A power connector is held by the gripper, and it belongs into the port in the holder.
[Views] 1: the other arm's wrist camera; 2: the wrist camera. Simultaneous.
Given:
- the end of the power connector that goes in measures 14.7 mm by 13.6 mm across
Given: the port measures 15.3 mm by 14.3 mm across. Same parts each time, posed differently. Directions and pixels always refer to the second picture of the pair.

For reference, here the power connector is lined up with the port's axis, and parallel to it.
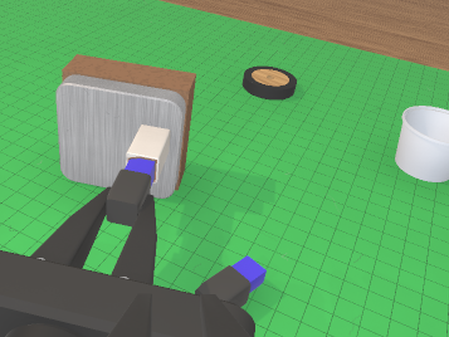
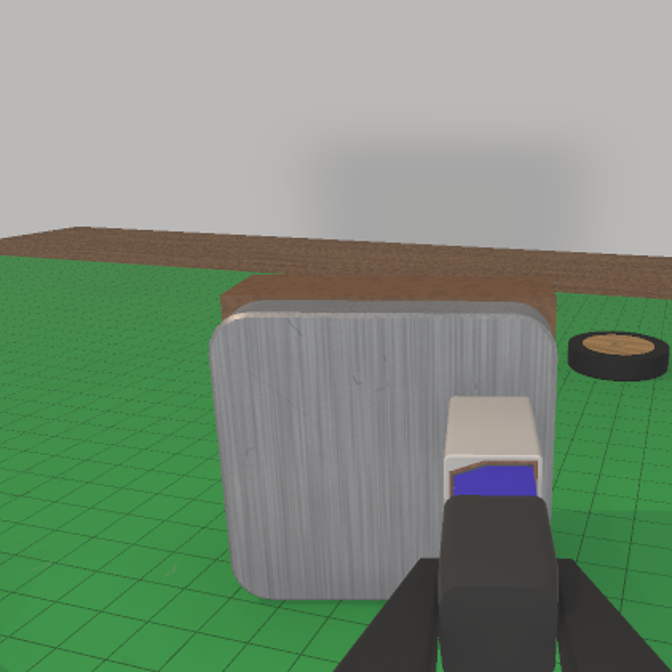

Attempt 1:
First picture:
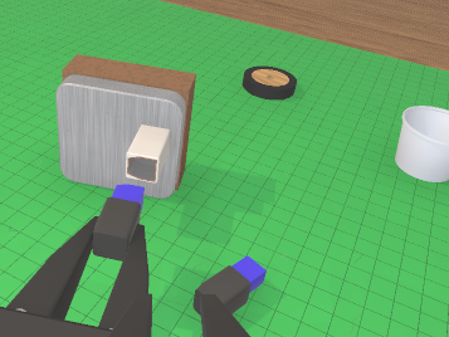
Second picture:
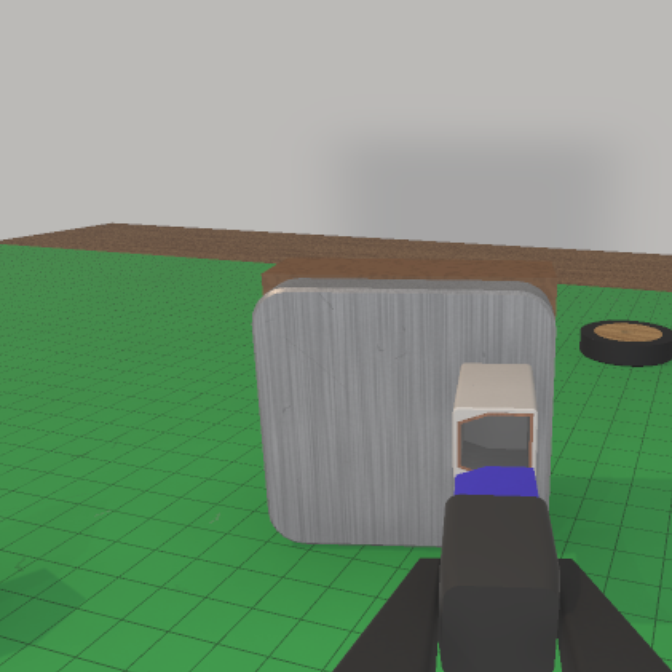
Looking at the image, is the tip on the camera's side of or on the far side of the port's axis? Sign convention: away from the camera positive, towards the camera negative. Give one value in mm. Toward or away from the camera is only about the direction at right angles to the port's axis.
0.1

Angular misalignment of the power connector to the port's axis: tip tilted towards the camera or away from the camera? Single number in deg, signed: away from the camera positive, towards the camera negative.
0

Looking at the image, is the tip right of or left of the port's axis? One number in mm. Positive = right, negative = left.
0.0
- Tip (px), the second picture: (493, 498)
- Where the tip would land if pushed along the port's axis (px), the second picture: (494, 445)
